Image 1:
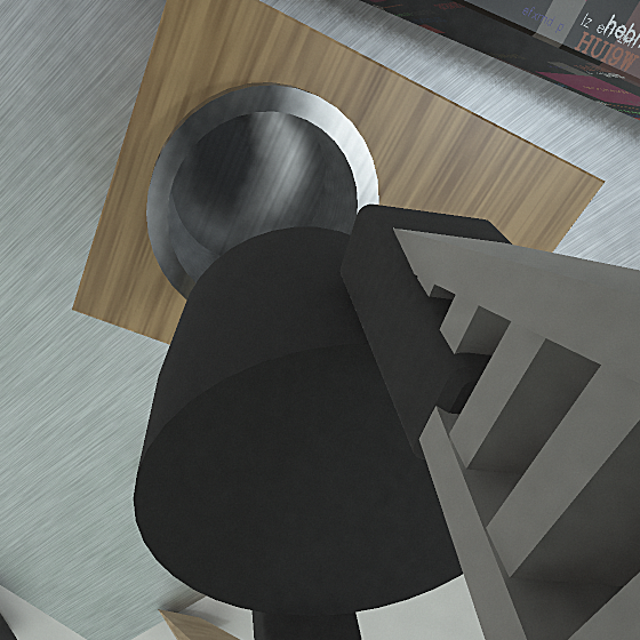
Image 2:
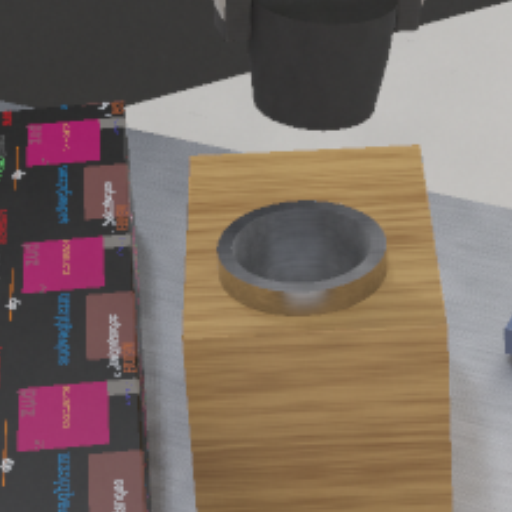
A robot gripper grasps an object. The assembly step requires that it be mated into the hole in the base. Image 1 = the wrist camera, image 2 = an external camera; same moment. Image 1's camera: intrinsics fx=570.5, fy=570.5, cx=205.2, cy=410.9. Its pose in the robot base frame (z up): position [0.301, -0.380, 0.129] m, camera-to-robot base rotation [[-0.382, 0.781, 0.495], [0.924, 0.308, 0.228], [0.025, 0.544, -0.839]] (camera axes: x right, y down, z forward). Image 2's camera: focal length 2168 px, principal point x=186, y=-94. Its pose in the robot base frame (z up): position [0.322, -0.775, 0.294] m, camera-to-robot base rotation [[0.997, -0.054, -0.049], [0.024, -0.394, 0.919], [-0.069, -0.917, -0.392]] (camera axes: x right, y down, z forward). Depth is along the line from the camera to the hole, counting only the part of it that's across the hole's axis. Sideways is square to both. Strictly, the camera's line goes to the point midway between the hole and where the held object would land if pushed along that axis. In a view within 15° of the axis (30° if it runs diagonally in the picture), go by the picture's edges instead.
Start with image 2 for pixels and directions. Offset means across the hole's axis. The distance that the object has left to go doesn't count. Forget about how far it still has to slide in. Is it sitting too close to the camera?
No
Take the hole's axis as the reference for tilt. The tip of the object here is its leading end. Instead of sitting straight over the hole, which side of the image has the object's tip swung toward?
Left
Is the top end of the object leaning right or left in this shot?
Right.
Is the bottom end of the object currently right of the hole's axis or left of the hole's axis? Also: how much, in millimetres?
Right, 4 mm
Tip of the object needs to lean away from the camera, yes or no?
Yes
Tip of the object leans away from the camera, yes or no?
No
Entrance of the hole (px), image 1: x=262, y=218
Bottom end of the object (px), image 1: x=292, y=336
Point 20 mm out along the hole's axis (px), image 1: x=278, y=256
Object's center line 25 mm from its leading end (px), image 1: x=328, y=497
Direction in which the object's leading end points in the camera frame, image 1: [-0.01, -0.64, 0.77]
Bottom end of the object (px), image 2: x=313, y=102
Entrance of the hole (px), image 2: x=301, y=244
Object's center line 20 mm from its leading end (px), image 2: x=320, y=19
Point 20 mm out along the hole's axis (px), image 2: x=297, y=166
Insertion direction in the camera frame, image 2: [0.07, 0.92, 0.39]
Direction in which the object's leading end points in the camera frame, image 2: [-0.05, 0.93, 0.37]
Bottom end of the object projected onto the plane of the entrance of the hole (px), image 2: x=320, y=239
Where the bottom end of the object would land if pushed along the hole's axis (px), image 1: x=261, y=247
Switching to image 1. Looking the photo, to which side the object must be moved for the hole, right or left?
Right
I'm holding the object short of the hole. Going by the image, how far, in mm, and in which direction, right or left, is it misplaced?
2 mm, left
